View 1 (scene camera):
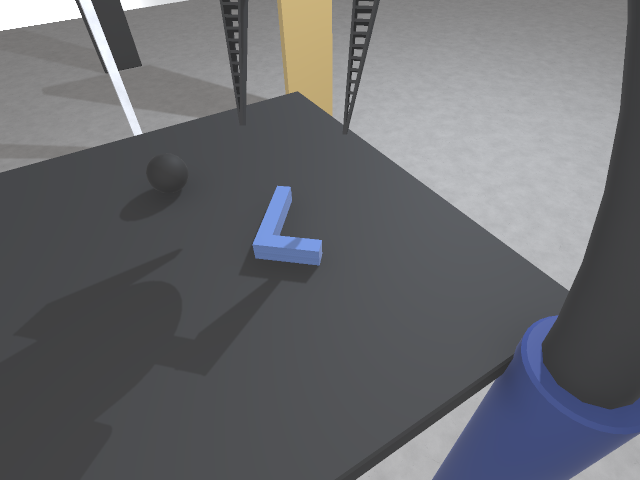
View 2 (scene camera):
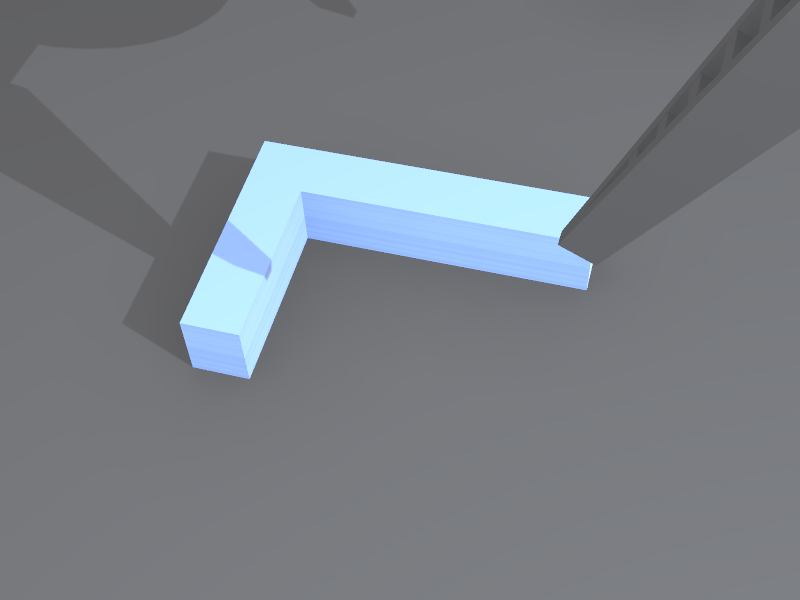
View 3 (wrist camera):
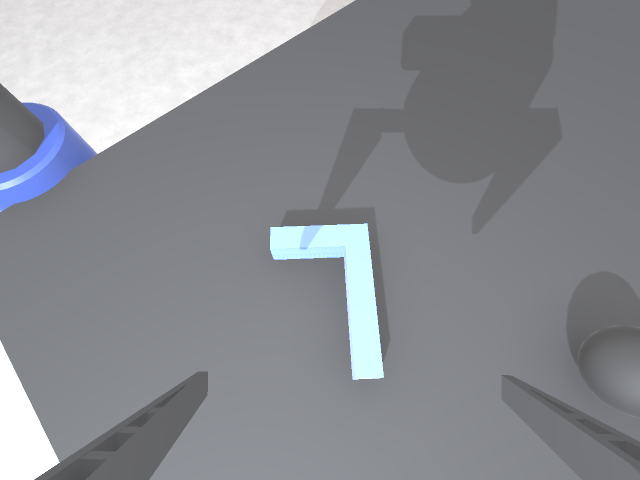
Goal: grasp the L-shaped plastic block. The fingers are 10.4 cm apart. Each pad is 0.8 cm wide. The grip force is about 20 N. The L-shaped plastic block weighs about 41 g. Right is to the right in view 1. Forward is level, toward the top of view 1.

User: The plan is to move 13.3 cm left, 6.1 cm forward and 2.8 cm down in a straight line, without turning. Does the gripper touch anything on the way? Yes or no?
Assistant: No
